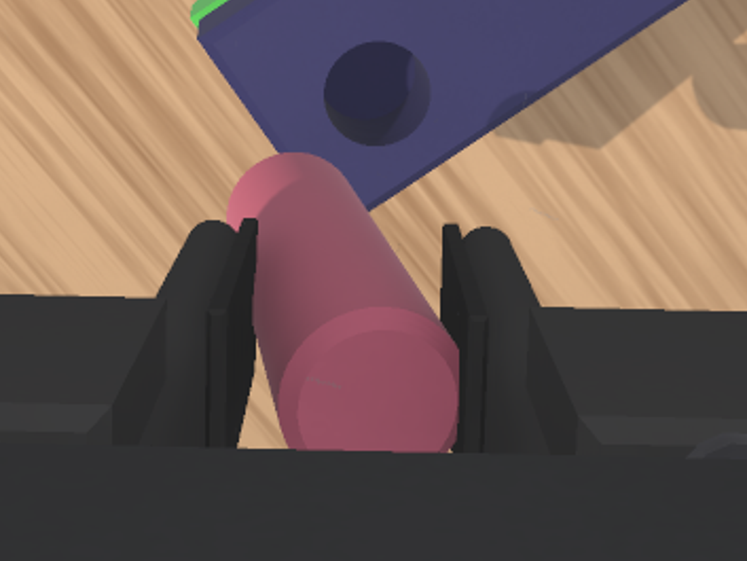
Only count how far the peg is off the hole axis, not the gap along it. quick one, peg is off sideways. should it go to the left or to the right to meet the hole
to the right
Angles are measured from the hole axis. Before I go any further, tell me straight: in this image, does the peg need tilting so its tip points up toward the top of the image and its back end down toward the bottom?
Yes
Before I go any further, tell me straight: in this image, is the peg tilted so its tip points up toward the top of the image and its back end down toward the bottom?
No
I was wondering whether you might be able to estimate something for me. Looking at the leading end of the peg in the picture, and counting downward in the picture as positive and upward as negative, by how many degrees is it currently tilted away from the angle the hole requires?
+2.2°
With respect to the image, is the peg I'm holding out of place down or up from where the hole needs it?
down
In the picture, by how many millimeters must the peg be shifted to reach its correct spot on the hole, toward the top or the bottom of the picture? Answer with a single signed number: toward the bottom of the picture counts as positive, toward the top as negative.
-5 mm
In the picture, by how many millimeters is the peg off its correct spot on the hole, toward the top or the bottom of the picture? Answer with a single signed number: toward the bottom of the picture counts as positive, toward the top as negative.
+5 mm
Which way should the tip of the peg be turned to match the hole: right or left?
Right
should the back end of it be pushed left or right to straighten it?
left
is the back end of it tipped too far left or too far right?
right
